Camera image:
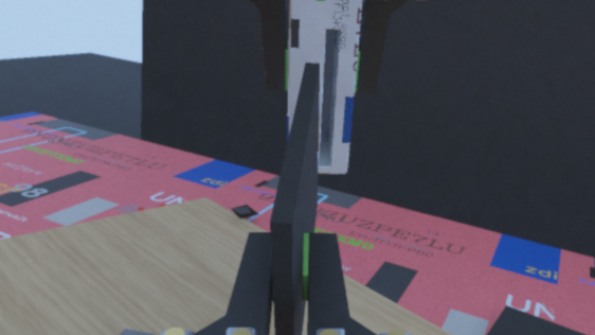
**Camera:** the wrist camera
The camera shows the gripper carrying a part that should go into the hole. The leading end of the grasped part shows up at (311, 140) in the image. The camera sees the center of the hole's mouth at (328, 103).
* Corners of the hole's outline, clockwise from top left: (326, 29), (340, 29), (330, 167), (318, 166)
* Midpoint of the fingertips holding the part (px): (292, 245)
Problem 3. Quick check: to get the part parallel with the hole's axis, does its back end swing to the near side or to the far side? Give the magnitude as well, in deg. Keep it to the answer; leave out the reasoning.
0°
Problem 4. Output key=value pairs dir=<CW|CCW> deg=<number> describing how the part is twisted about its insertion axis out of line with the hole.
dir=CCW deg=2
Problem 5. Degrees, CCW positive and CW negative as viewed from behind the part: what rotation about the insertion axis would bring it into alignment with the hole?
-2°
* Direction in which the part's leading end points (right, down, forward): [0.09, -0.59, 0.80]
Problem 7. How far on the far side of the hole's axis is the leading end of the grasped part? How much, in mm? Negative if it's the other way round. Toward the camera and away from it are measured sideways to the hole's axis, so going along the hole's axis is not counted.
2.0
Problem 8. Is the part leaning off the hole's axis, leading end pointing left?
No
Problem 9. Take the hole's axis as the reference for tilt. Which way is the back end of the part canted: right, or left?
It's canted left.
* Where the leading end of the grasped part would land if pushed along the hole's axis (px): (312, 108)
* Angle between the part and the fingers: 8°
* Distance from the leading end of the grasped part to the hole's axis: 7.2 mm
